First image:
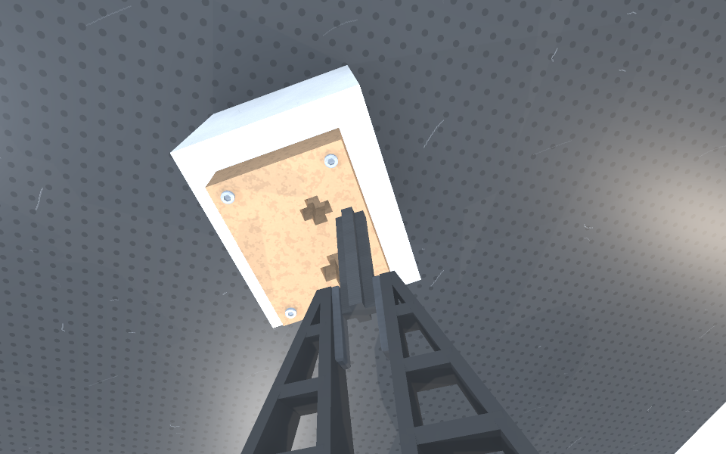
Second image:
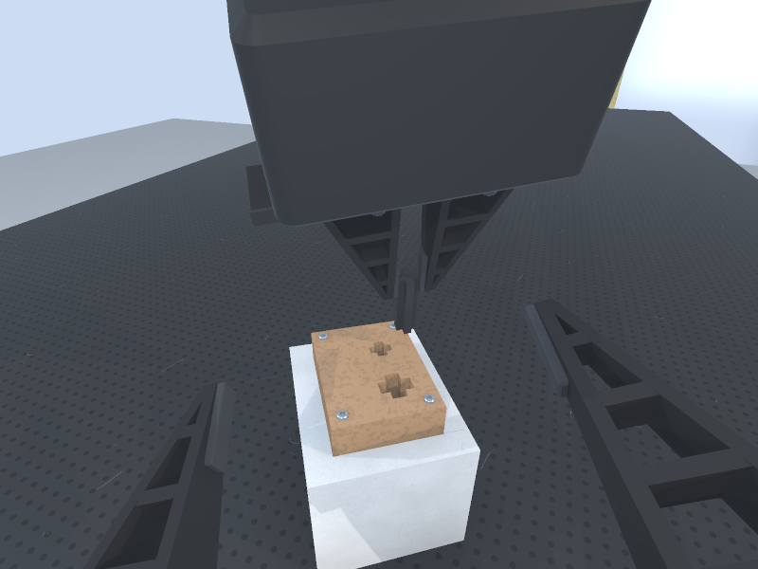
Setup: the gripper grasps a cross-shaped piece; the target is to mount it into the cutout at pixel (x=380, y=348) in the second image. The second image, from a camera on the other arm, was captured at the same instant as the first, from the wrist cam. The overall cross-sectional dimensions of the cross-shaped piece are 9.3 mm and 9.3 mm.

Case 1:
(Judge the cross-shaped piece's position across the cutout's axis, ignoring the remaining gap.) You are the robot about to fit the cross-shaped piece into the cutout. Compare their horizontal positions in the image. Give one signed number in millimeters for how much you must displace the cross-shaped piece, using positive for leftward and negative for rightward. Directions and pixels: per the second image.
+11.3 mm

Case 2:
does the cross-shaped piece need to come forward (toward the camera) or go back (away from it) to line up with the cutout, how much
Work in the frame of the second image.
forward, 2.5 mm

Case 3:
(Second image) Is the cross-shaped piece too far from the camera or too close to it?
Too far from the camera, by 2.5 mm.

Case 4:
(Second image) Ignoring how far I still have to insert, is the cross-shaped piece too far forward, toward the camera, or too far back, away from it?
It's too far back.

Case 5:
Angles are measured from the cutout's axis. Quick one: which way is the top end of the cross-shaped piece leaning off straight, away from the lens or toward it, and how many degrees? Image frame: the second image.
Toward the lens, 19°

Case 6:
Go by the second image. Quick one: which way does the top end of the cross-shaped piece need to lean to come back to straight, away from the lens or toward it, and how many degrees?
Away from the lens, 19°

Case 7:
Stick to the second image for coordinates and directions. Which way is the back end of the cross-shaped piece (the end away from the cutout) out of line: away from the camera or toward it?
Toward it
